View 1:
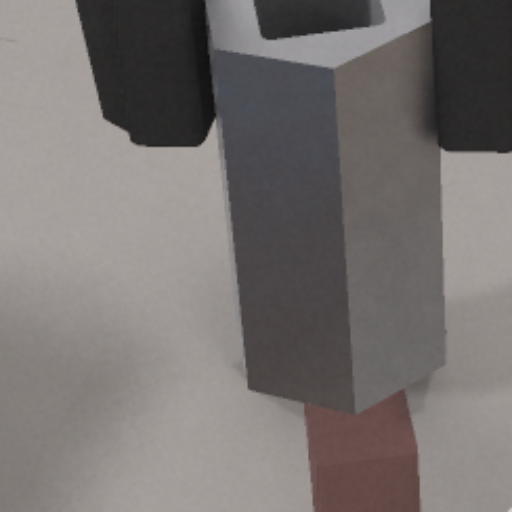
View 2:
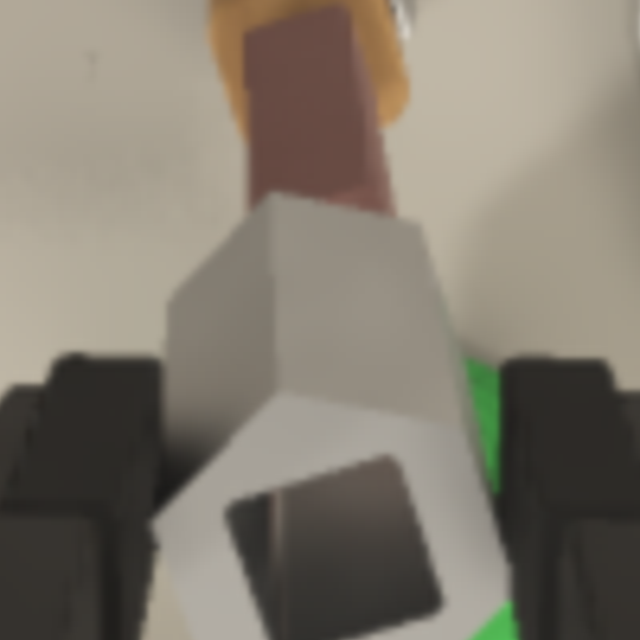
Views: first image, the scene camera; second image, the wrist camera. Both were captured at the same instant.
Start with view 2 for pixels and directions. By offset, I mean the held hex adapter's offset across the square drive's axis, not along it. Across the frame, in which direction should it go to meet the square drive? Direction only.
right
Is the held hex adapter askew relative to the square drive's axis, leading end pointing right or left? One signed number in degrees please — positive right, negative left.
0
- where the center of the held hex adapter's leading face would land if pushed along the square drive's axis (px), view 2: (311, 269)
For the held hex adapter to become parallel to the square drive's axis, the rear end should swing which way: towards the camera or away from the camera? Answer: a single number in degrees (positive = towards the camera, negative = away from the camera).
-3
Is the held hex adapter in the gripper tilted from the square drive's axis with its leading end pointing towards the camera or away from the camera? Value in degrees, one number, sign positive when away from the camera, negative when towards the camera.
+3
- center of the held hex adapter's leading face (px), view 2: (316, 327)
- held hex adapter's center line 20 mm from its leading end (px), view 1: (327, 163)
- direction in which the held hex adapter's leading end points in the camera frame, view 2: [-0.04, -0.27, 0.96]
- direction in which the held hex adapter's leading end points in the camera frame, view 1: [0.13, 0.76, 0.63]
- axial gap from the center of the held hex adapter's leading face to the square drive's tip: 10.5 mm
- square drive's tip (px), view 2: (329, 263)
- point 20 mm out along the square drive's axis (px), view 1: (348, 262)
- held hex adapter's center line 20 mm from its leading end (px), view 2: (325, 442)
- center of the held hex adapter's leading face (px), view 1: (339, 343)
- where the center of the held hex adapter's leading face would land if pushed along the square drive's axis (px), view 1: (345, 425)
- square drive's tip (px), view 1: (359, 423)
